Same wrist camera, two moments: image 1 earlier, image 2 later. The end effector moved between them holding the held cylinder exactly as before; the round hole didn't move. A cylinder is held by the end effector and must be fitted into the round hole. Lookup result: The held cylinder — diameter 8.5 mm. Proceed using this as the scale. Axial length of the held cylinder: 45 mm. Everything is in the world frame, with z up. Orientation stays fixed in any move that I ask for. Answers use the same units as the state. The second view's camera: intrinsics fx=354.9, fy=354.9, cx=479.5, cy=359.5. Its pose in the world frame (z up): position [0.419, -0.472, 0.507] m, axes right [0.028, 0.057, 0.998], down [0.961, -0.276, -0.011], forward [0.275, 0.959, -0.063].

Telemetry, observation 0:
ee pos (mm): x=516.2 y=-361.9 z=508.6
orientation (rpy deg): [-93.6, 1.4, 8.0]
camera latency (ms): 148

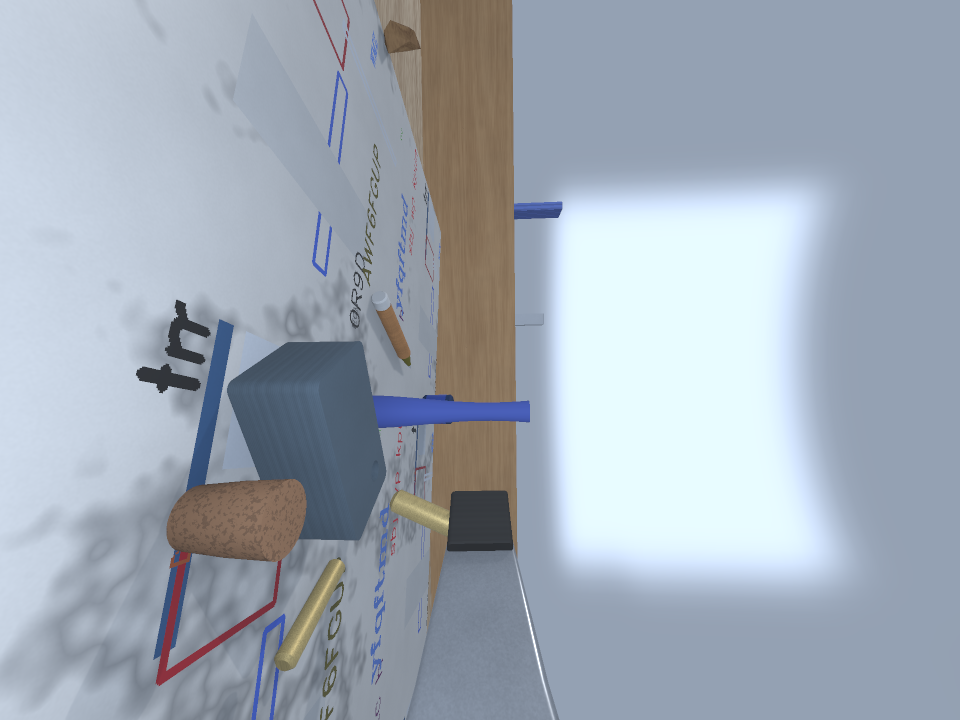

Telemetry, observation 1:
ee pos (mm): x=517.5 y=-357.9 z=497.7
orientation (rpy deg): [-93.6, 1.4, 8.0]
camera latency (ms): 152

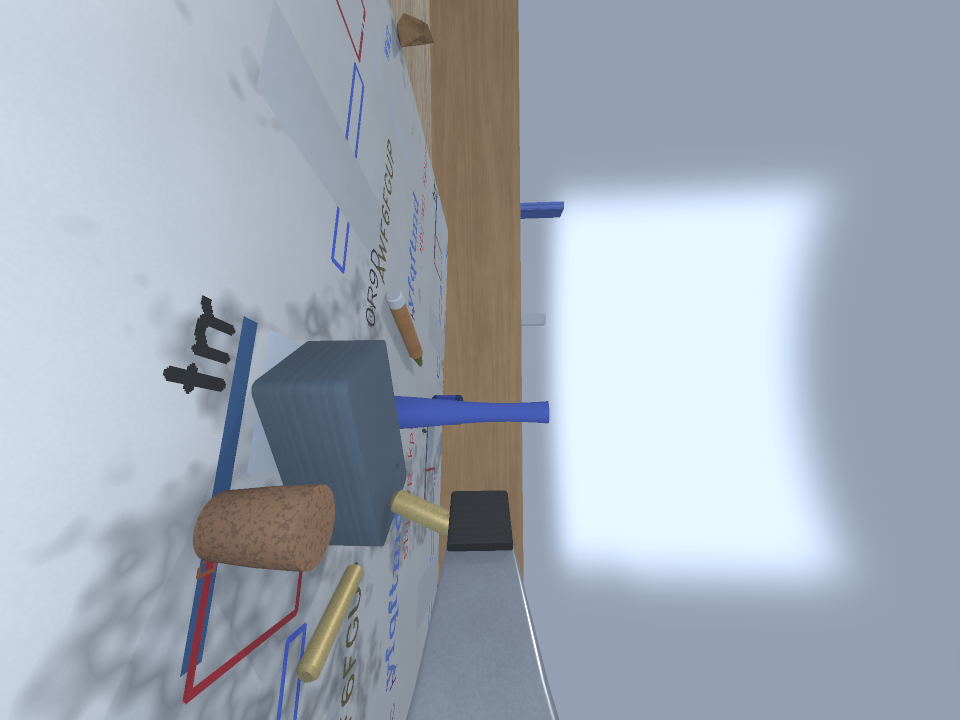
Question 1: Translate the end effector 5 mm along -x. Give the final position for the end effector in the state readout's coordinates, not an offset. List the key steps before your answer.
Now at x=517.5 y=-357.9 z=497.7
Move by x=-5.0 y=0.0 z=0.0
x: 517.5 - 5.0 = 512.5
y: -357.9 + 0.0 = -357.9
z: 497.7 + 0.0 = 497.7
Final answer: x=512.5 y=-357.9 z=497.7
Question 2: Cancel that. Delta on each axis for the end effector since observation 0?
x=1.3 y=4.0 z=-10.9
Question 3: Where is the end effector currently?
x=517.5 y=-357.9 z=497.7
